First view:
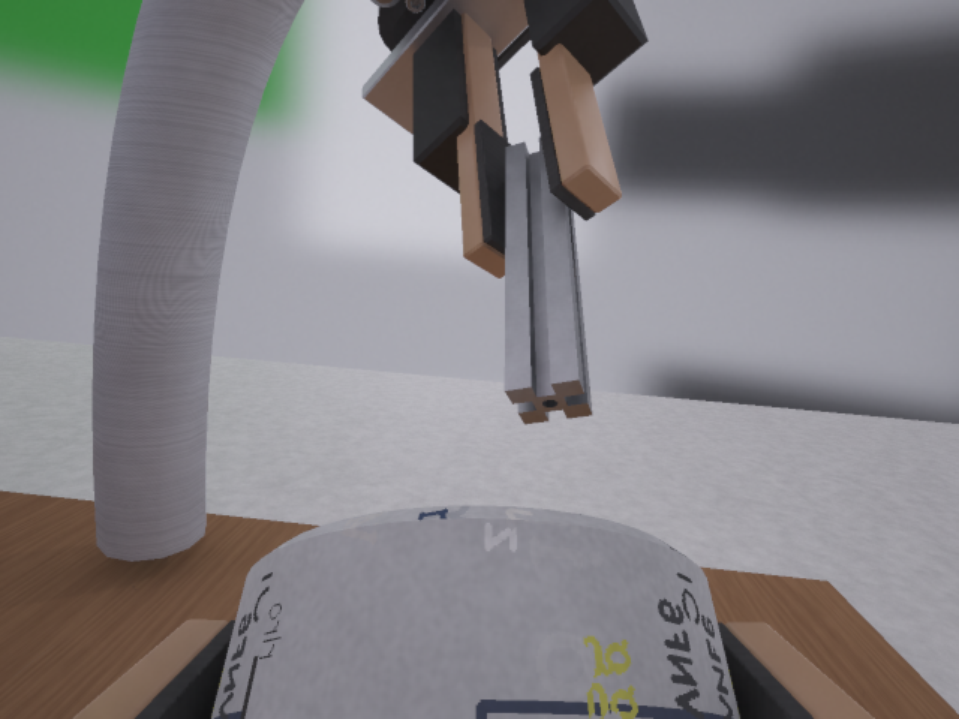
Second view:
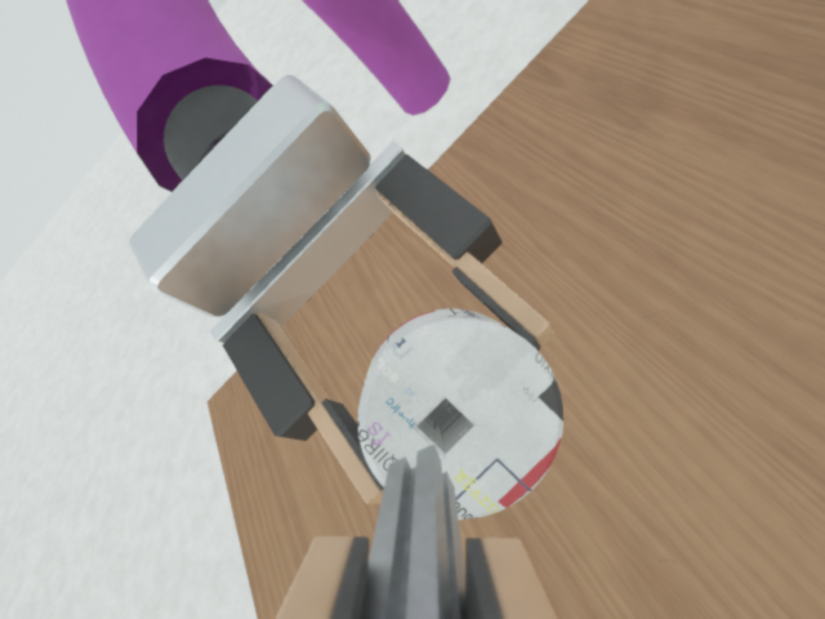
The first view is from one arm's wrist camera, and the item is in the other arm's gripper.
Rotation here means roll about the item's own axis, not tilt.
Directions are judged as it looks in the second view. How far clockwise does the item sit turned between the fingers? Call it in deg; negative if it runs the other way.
-26

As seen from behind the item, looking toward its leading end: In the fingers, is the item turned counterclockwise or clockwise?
counterclockwise

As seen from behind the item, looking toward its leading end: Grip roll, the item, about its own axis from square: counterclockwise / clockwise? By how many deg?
26° counterclockwise
